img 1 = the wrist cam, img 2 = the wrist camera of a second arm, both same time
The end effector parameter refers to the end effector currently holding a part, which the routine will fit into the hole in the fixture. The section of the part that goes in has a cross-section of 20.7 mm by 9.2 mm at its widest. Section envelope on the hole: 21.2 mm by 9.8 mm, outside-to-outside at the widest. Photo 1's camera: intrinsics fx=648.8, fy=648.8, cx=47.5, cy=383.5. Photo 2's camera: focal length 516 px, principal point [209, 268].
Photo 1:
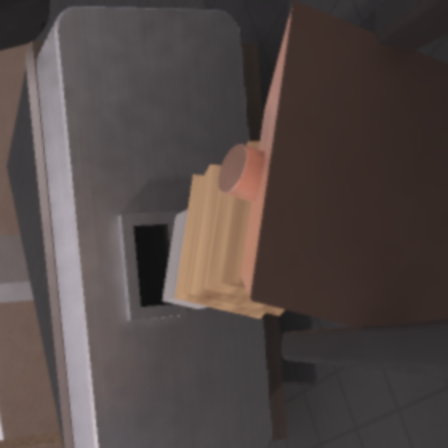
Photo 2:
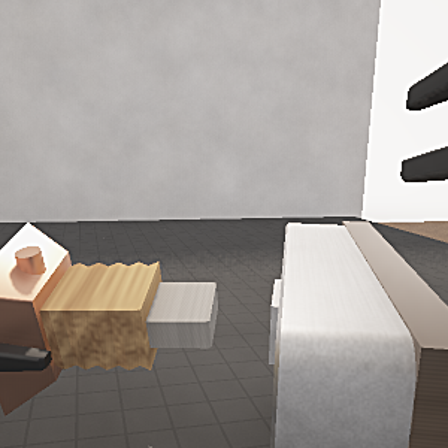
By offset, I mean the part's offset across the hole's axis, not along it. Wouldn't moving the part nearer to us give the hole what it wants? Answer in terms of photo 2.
Yes
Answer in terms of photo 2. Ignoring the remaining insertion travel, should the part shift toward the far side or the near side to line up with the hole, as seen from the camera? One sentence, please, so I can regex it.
It should shift toward the near side.
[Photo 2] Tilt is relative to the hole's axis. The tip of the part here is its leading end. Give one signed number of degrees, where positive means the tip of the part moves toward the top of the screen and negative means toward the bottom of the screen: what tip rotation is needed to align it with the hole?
-4
